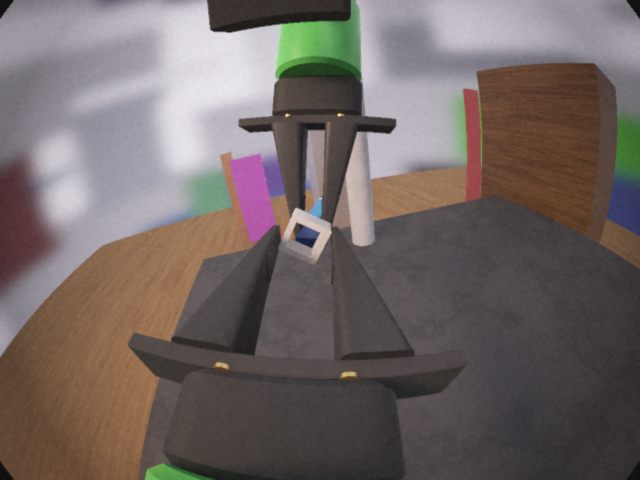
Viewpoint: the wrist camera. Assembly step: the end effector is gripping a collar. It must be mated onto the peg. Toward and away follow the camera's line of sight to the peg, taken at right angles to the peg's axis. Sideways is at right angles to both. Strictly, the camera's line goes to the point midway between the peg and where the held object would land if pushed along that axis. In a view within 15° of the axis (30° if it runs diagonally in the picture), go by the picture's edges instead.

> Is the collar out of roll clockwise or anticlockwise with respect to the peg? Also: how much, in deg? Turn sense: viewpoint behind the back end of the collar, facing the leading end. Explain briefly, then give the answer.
Across its leading end, its midline runs from [288, 224] to [322, 239]
Matched to the peg, that would run from [286, 231] to [324, 232]
So it's rolled about 24° clockwise
Answer: 24° clockwise
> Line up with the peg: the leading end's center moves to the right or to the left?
Right
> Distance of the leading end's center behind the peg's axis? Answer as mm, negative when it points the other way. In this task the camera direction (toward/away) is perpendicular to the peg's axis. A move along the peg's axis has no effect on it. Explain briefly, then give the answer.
Leading end at [305, 232], peg at [306, 248]
Gap along the axis ≈ 1.5 mm
Pushed straight on, it lands at [306, 231]
Its miss has a component of 14.6 px toward the viewer
Scale that way ≈ 1.61 px/mm
Offset = 14.6 / 1.61 = 9.1 mm
Answer: -9.1
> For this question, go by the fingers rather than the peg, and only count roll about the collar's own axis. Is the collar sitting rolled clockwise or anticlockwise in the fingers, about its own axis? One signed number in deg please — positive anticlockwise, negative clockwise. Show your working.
Across its leading end, its midline runs from [288, 224] to [322, 239]
Square in the fingers, that would run from [286, 231] to [324, 232]
So it's rolled about 24° clockwise
Answer: -24
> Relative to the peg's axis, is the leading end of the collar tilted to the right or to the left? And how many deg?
7° left
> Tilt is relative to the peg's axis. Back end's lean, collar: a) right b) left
a
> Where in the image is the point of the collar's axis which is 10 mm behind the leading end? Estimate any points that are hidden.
[304, 238]
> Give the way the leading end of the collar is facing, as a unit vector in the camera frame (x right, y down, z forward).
[0.01, -0.37, 0.93]
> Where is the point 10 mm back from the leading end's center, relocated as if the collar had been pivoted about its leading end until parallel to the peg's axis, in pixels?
[302, 237]
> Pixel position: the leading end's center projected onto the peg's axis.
[305, 248]
